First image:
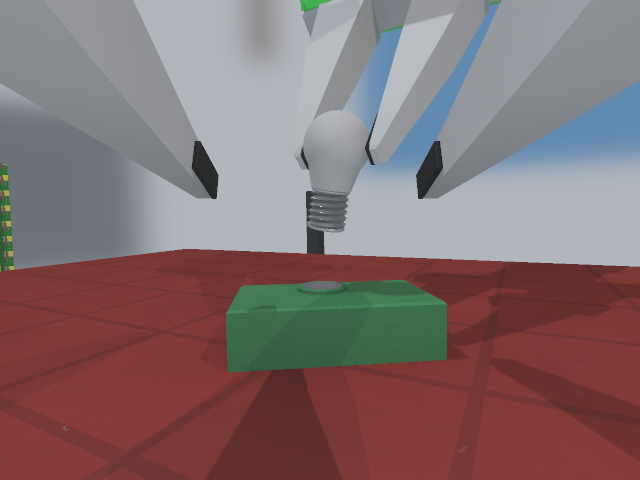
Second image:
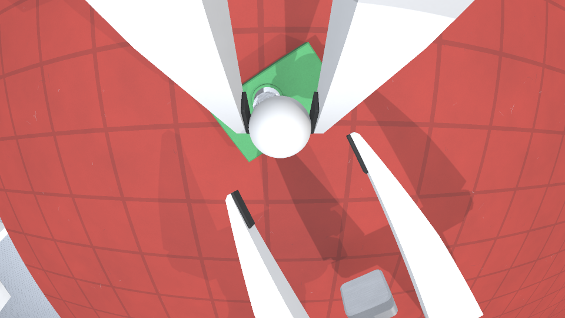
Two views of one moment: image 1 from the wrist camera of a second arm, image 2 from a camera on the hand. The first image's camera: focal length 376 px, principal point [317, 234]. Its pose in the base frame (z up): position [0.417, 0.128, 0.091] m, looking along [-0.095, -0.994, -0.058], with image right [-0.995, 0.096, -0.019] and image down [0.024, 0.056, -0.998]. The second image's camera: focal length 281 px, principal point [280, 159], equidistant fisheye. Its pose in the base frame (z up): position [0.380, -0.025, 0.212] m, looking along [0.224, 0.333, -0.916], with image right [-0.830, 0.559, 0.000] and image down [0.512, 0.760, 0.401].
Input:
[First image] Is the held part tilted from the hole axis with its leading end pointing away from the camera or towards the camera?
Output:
away
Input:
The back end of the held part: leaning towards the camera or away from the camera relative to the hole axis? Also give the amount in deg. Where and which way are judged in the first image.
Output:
towards, 8.4°
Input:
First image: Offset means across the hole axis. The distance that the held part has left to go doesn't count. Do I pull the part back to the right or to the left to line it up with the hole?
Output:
left
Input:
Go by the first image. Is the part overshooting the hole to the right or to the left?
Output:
right
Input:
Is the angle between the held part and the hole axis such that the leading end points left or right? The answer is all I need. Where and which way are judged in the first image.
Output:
left
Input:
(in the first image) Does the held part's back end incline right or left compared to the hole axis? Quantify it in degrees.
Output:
right, 8.5°
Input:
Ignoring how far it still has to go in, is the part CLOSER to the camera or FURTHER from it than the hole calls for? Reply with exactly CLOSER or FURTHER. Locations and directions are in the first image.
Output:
FURTHER
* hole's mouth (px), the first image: [322, 285]
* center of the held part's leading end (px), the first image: [325, 228]
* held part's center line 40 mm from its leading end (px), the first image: [341, 111]
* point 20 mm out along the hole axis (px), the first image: [321, 229]
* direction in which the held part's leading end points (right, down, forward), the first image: [-0.13, 0.97, 0.20]
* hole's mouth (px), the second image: [267, 100]
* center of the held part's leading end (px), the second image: [267, 105]
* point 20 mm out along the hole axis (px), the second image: [265, 109]
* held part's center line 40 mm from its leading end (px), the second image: [286, 138]
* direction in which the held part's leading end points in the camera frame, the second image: [-0.20, -0.45, 0.87]
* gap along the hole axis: 20.2 mm
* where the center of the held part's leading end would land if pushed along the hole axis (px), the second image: [269, 97]
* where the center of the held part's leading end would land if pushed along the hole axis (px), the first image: [326, 284]
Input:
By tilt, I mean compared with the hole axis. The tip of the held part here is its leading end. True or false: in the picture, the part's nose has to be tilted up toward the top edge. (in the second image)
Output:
False
